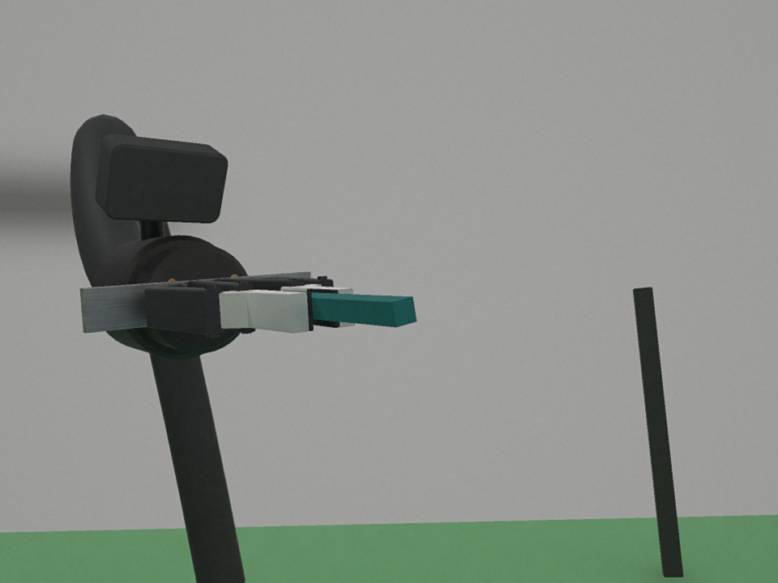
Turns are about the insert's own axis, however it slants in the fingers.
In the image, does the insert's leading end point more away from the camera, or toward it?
toward

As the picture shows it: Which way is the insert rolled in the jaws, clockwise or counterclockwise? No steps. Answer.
counterclockwise

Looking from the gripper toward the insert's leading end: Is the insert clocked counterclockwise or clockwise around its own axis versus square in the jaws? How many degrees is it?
7° clockwise
